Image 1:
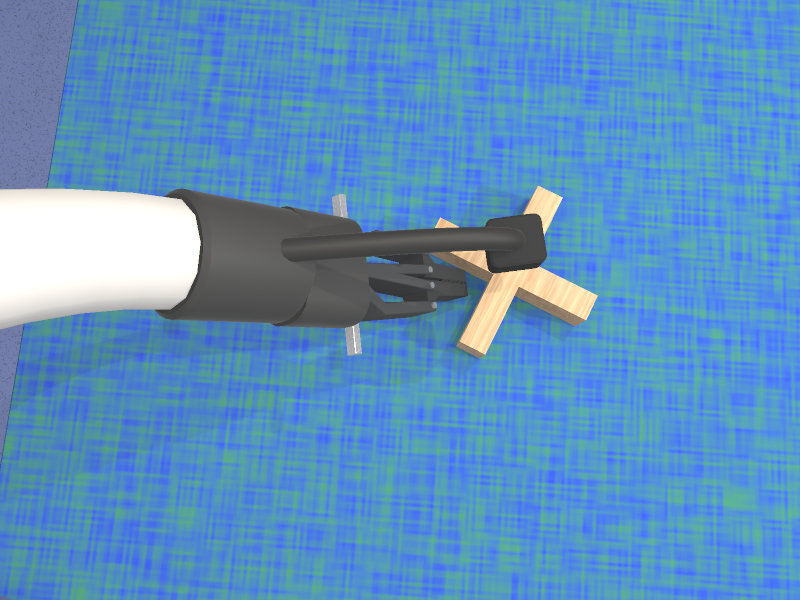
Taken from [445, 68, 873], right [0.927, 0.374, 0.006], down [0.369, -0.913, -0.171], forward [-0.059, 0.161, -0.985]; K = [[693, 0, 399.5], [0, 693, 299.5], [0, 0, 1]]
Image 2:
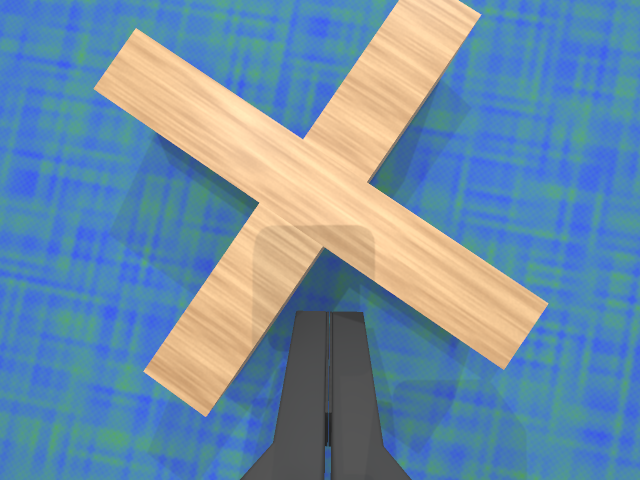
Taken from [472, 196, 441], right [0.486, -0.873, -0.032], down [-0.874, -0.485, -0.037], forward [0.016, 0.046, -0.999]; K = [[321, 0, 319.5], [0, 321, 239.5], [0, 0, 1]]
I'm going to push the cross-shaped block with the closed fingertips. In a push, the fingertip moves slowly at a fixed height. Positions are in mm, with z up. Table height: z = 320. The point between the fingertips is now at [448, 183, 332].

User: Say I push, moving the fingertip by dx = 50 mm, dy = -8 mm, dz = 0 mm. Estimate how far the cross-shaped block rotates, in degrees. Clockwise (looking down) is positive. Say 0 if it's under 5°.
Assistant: -28

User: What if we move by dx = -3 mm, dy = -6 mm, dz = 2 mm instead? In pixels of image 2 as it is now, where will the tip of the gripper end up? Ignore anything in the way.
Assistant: [340, 350]

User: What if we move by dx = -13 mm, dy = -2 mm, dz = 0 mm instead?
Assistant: [316, 368]

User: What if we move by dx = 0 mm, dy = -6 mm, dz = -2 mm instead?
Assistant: [343, 339]
